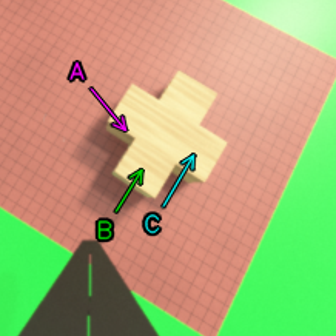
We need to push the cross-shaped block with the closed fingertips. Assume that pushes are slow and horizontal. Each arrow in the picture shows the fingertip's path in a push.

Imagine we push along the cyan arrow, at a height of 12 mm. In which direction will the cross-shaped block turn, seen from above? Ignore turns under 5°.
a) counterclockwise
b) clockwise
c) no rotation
a
